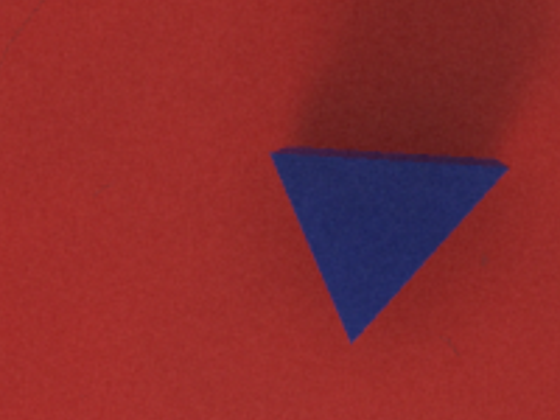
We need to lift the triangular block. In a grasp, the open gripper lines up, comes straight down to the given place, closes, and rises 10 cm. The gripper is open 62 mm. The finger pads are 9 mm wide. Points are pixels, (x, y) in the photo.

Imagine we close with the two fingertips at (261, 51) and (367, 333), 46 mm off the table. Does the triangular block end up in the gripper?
No.
